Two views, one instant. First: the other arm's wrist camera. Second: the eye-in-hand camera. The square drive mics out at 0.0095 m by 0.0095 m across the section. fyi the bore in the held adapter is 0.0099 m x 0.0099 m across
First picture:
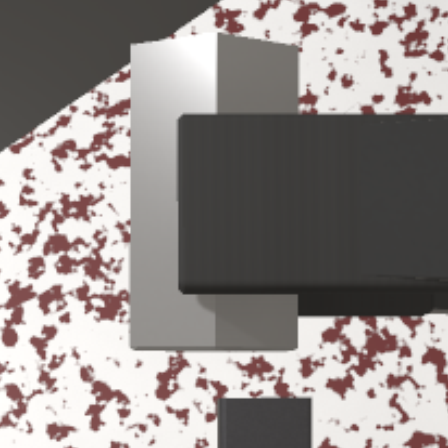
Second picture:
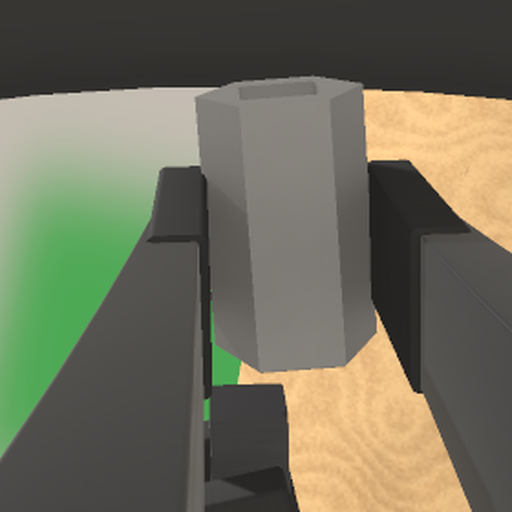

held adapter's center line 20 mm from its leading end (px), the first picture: (212, 172)
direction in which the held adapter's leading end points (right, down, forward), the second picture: [0.08, 0.99, 0.15]
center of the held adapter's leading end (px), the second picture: (296, 340)
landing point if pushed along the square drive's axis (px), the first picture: (212, 400)
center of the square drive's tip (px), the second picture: (247, 401)
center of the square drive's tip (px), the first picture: (263, 398)
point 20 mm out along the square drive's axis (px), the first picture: (261, 212)
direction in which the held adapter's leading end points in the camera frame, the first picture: [0.00, 1.00, 0.00]

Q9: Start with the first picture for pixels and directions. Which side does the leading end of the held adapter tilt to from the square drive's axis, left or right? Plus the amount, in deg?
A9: 1° left
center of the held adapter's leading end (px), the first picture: (212, 350)
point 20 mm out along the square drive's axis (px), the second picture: (243, 246)

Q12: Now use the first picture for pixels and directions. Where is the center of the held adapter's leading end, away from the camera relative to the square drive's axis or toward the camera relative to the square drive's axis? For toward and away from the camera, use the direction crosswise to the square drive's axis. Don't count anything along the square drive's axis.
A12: away

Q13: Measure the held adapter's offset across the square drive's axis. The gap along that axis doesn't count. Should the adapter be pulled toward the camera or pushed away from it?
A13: pulled
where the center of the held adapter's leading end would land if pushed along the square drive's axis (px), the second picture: (297, 381)
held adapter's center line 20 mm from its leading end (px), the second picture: (285, 190)

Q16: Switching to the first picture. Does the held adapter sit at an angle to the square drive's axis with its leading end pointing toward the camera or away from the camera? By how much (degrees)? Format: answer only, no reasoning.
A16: 3° away

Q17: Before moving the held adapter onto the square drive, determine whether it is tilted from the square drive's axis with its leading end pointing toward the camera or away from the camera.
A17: away

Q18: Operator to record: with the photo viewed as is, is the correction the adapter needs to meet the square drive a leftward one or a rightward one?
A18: Rightward

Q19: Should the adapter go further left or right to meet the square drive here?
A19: right

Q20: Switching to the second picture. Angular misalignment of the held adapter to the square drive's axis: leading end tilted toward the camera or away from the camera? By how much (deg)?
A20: 1° away

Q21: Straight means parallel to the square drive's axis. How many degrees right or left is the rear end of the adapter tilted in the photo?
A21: 3° left.

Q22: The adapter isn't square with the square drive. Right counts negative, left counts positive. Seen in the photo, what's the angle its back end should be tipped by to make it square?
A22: -3°
